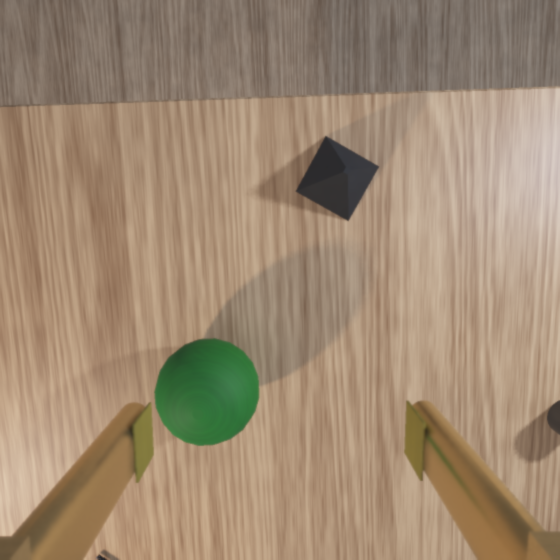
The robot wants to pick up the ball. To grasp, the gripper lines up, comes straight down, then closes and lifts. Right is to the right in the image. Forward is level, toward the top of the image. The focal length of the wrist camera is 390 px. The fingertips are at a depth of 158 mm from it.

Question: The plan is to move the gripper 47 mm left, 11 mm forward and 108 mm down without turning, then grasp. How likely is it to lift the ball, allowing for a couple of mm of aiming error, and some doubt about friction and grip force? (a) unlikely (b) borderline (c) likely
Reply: a

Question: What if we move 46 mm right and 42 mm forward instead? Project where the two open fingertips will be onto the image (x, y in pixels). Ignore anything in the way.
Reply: (265, 325) and (525, 324)

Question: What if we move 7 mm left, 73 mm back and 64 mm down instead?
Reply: (180, 489) and (352, 487)

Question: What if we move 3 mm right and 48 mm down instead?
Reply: (187, 382) and (380, 380)

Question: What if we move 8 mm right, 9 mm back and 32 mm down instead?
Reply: (191, 413) and (399, 411)
